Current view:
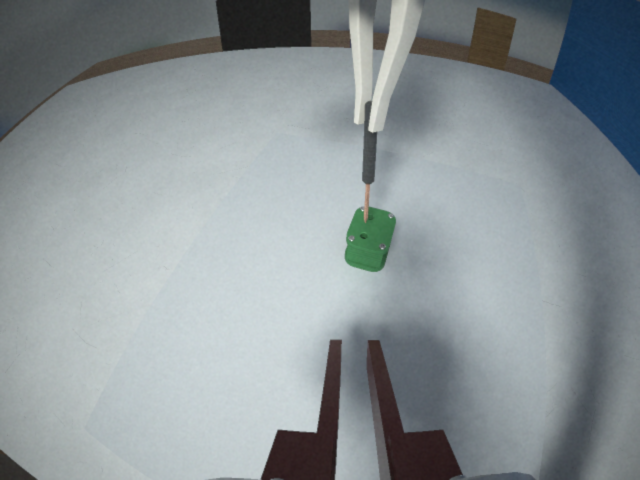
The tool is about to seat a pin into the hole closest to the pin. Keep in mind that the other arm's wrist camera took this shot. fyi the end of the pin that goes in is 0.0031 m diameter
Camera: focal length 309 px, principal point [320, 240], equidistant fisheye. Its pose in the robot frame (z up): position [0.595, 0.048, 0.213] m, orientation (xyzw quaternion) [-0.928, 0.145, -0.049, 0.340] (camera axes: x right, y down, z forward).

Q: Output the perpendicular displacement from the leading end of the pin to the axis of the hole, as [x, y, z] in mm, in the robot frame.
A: [1.6, 2.0, 0.0]

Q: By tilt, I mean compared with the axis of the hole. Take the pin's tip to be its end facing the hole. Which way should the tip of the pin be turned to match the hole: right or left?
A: Left

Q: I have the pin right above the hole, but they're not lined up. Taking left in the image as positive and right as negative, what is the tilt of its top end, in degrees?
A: 4°

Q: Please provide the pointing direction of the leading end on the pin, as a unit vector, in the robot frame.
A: [-0.07, -0.26, -0.96]

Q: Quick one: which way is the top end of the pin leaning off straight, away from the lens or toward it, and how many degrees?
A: Away from the lens, 15°
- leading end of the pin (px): [365, 223]
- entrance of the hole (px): [364, 235]
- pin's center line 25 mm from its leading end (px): [367, 192]
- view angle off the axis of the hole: 42°
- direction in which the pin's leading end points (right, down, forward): [0.02, 0.83, 0.56]
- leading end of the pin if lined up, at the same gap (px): [366, 220]
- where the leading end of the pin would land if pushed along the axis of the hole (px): [363, 237]
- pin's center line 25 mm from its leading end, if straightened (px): [368, 198]
